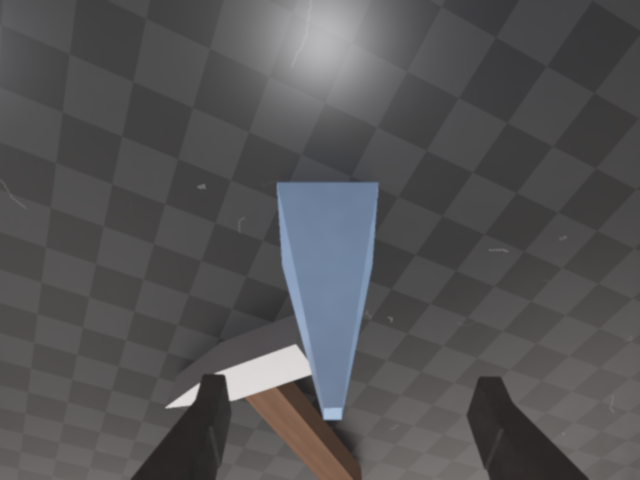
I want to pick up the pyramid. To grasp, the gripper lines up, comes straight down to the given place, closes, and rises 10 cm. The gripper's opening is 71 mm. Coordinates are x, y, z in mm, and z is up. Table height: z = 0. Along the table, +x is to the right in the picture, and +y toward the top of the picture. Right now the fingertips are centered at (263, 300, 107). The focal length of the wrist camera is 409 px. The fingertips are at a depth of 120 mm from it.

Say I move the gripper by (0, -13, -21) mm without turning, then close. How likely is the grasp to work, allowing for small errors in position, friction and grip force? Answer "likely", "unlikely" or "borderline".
likely

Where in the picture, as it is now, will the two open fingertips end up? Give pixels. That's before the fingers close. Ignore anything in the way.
(243, 368) and (444, 370)

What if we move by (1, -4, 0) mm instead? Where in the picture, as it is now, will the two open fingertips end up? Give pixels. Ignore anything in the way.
(235, 403) and (473, 405)

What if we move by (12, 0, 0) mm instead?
(269, 394) and (511, 396)
